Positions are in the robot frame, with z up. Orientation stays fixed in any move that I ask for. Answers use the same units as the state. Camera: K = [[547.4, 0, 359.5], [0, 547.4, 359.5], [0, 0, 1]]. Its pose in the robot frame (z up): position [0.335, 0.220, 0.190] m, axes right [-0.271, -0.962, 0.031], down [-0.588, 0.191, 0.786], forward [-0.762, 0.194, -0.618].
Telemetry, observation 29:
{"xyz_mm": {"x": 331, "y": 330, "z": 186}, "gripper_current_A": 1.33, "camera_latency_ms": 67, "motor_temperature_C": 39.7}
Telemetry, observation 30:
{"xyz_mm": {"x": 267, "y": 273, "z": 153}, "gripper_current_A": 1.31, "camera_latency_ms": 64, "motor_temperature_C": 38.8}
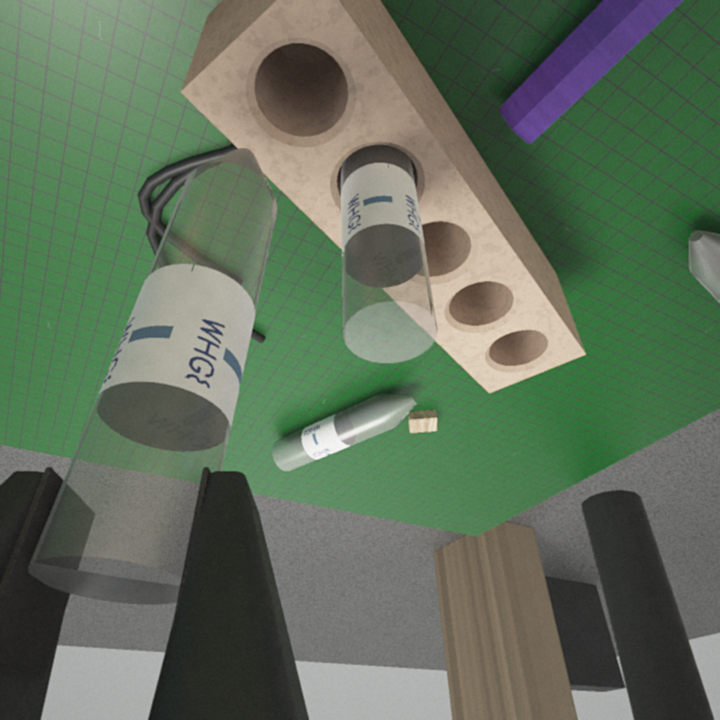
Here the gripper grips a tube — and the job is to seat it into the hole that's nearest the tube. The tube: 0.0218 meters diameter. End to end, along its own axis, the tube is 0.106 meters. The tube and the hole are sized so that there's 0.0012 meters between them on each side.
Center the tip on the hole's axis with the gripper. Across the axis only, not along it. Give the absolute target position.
{"x": 272, "y": 256, "z": 153}
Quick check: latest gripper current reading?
1.31 A
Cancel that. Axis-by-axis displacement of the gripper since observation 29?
{"x": -64, "y": -57, "z": -33}
